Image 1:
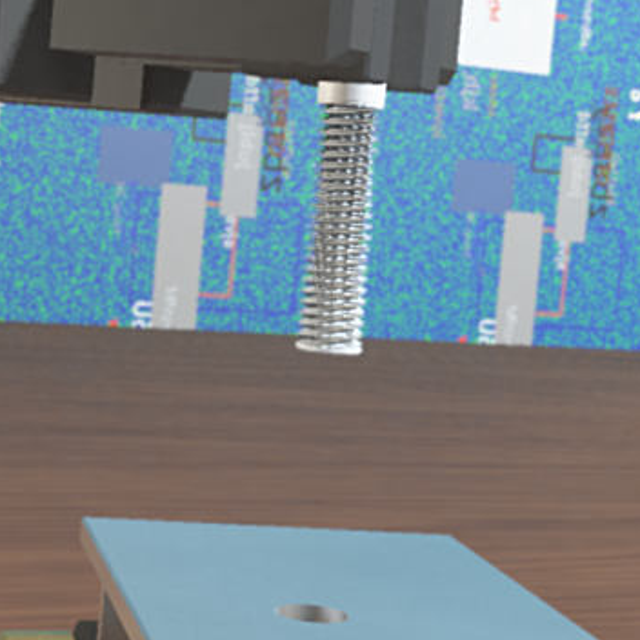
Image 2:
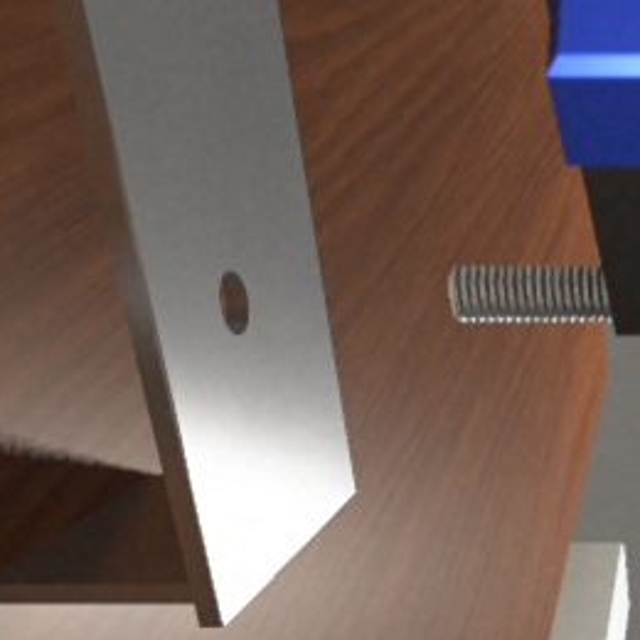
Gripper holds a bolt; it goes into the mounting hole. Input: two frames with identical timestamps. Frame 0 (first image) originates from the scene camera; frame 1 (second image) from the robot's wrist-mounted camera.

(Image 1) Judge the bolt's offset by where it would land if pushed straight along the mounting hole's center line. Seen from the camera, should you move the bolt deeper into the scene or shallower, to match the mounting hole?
Shallower

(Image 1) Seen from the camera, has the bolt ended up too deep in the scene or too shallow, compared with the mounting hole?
Too deep

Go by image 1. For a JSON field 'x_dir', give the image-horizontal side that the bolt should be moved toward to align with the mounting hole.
right

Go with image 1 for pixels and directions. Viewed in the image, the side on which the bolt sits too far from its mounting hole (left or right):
Left

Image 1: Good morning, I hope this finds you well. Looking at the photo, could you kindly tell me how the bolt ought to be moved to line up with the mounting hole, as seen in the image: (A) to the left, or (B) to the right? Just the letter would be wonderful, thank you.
B
